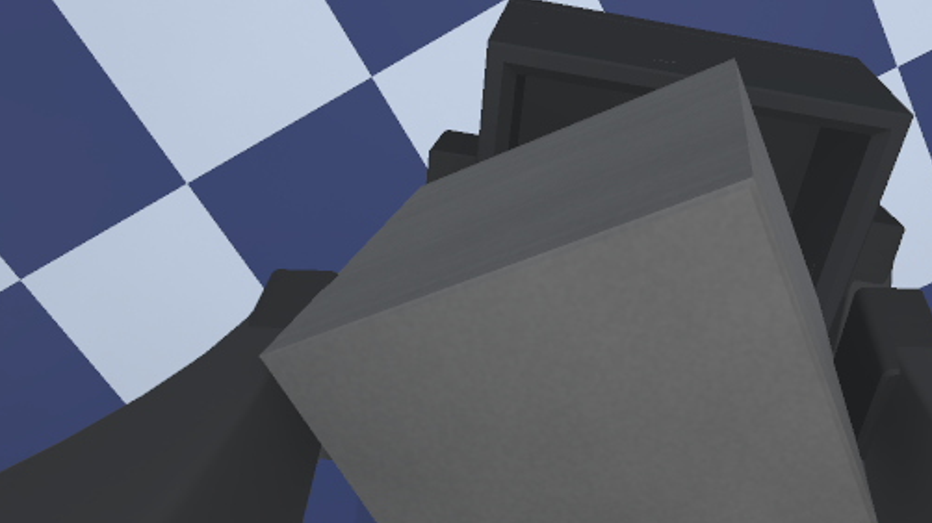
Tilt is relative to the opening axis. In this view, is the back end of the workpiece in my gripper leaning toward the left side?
Yes
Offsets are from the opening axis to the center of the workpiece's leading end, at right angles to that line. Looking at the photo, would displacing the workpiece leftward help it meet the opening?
No
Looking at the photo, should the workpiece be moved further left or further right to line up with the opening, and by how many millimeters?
Further right, 7.8 mm
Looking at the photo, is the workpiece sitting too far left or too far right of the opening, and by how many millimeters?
Too far left, 7.8 mm
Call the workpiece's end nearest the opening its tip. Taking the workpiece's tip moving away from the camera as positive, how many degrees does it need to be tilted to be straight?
-5°
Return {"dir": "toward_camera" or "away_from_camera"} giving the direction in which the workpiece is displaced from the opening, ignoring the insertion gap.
{"dir": "toward_camera"}
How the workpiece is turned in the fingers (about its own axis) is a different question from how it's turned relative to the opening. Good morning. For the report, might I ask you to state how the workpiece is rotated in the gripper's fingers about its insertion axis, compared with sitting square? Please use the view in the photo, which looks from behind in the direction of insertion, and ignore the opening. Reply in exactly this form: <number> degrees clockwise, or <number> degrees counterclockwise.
25 degrees counterclockwise
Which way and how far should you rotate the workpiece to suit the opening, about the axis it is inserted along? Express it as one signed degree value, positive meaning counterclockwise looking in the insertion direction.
-33°
